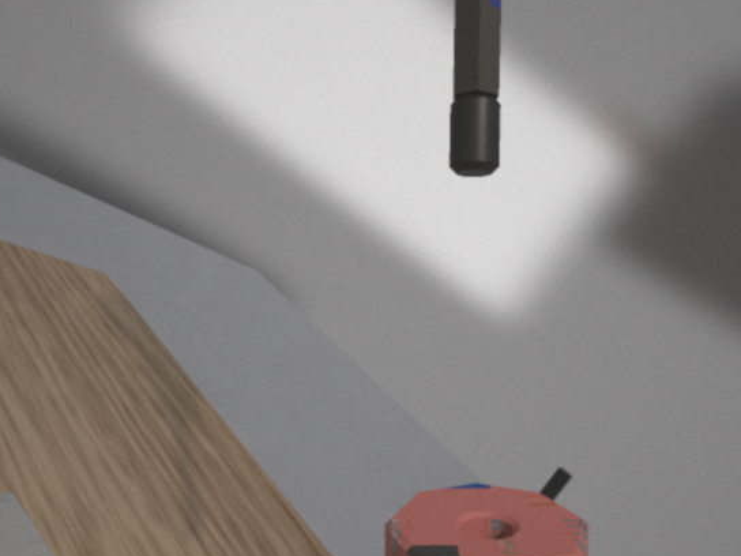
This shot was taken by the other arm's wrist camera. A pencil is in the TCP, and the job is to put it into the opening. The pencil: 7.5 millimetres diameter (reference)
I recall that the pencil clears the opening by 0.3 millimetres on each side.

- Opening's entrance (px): (487, 524)
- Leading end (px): (474, 173)
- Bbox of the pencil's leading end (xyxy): [455, 169, 492, 177]
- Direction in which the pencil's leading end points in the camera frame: [-0.01, 1.00, 0.04]
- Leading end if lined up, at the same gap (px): (488, 171)
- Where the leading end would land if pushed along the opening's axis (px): (472, 520)
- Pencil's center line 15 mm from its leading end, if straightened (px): (474, 71)
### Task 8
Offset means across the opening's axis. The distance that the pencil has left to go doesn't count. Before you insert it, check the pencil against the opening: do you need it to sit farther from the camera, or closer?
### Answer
Closer
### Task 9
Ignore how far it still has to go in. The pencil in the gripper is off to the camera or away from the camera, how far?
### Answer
Away from the camera, 1.0 mm.
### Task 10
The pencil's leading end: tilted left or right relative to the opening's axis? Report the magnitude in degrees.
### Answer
Left, 1.0°
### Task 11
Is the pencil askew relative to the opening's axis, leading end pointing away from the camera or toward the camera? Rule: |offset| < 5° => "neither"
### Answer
neither
